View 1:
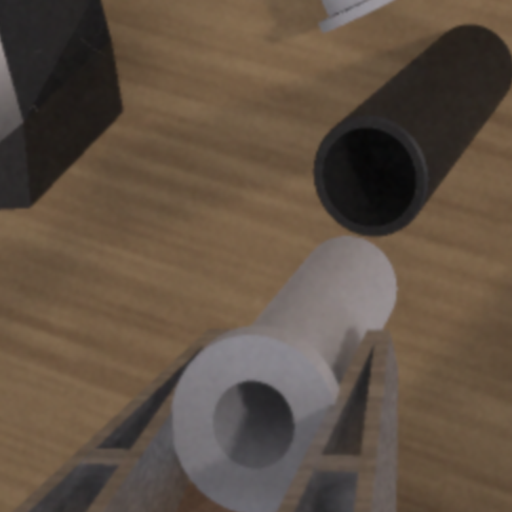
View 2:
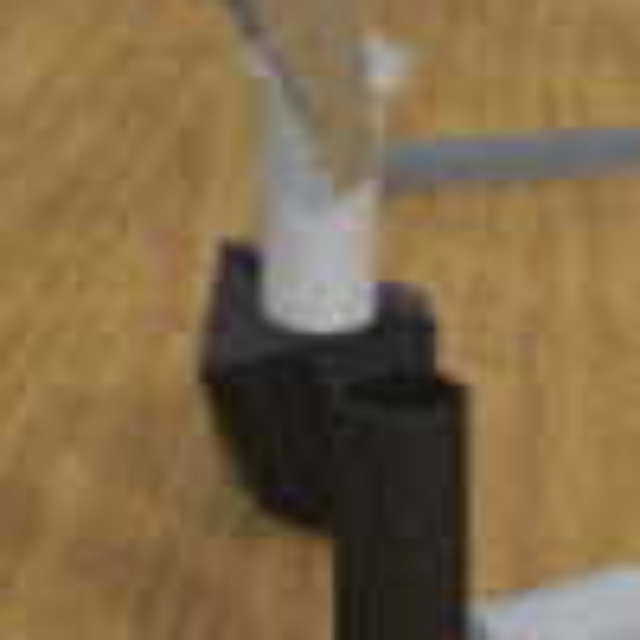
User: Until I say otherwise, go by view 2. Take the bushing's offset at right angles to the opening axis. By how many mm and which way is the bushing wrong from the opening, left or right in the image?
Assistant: 10.0 mm left
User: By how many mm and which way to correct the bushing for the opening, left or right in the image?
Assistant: 10.0 mm right
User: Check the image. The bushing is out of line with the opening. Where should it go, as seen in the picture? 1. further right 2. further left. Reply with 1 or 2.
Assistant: 1
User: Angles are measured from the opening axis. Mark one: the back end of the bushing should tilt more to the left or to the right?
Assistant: left
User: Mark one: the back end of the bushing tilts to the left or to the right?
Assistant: right
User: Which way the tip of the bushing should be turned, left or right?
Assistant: It should be turned to the right.
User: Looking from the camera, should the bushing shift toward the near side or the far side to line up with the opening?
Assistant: Far side
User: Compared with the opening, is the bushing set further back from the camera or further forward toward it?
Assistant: Further forward
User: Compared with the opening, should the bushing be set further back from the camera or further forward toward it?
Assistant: Further back
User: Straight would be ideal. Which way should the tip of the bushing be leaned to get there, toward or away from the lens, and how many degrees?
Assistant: Toward the lens, 4°
